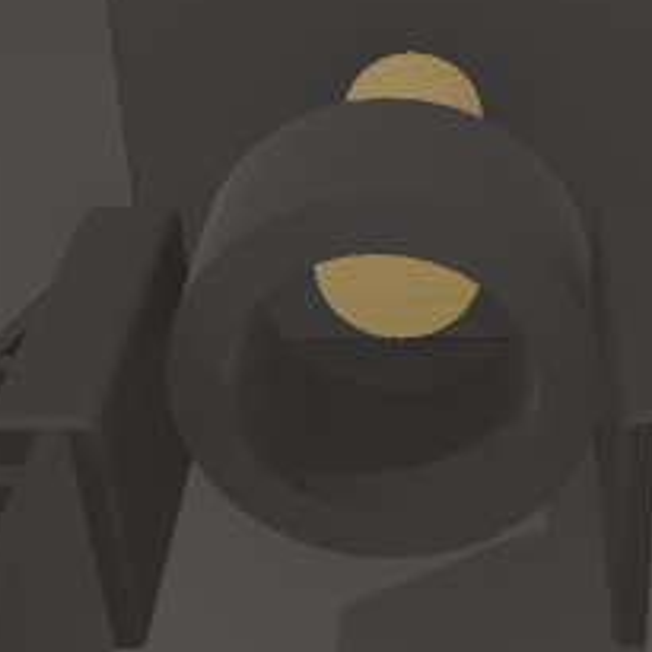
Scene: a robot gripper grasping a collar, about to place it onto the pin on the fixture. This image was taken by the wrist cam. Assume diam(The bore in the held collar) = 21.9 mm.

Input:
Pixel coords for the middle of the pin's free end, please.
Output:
(397, 267)
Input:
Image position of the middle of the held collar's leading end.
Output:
(394, 274)
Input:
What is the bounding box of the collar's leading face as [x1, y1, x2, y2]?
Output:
[202, 97, 587, 430]
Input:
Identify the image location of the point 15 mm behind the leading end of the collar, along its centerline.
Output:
(383, 382)
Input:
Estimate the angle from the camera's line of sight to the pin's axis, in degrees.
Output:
30°
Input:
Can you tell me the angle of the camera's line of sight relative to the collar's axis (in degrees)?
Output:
30°
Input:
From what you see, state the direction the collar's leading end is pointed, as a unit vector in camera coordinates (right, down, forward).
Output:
[-0.01, -0.52, 0.85]
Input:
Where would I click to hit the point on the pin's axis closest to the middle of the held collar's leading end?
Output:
(396, 285)
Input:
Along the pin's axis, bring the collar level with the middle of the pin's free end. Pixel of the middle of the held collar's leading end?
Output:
(396, 256)
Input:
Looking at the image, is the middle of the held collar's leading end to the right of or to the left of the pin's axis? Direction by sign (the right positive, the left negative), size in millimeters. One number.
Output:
-0.2
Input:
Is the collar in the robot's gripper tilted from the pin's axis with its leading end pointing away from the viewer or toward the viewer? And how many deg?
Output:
0°
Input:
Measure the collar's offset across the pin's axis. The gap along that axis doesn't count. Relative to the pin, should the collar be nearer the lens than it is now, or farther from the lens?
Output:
Farther
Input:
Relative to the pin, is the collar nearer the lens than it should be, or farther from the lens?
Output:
Nearer
